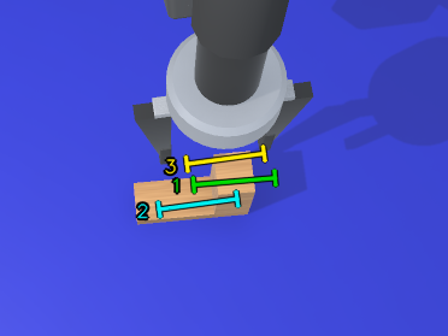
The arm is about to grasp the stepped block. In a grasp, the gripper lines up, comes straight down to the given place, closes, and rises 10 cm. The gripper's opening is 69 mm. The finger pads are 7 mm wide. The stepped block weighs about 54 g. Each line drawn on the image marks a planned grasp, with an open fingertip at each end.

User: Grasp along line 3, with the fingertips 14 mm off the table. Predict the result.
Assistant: The fingers miss it, and close on air.
